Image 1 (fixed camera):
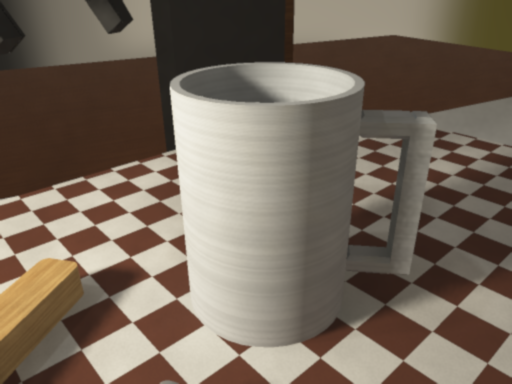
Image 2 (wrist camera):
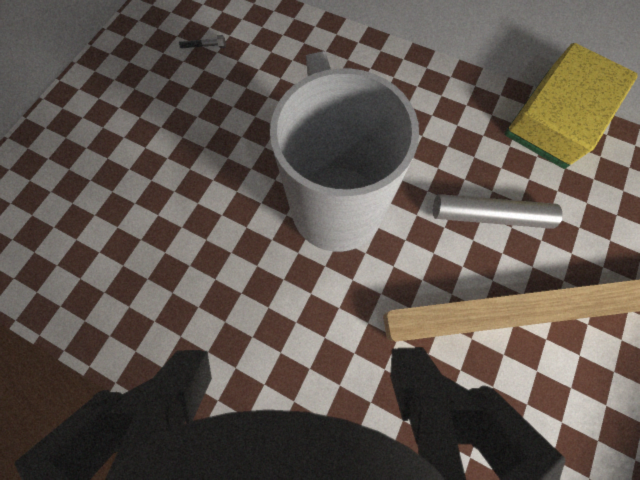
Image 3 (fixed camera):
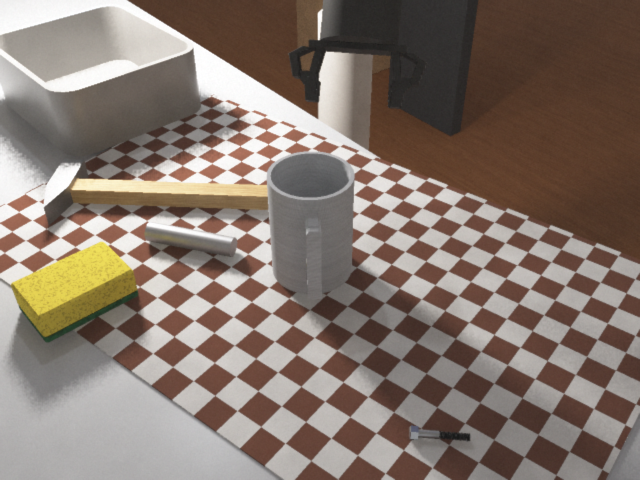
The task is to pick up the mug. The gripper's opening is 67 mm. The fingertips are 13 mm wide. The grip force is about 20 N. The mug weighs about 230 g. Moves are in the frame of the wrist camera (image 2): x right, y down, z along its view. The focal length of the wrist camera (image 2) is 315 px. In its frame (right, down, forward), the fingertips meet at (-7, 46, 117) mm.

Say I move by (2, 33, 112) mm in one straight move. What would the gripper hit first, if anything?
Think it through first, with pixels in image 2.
Path of the gripper's tip: (300, 363) to (312, 348)
Height above the table: 114 mm to -2 mm
After 111 mm, a finger hits the table at (375, 356).
Answer: The table

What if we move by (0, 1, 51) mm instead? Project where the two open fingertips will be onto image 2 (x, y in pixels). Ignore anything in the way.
(243, 327) and (369, 326)

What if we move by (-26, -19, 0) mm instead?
(139, 312) and (319, 309)

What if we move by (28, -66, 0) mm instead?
(284, 185) and (465, 182)

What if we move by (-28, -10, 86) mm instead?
(213, 296) and (317, 294)

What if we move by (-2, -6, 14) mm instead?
(216, 336) and (377, 334)

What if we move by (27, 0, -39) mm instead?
(264, 427) and (537, 424)

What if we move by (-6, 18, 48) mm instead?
(230, 362) and (357, 360)
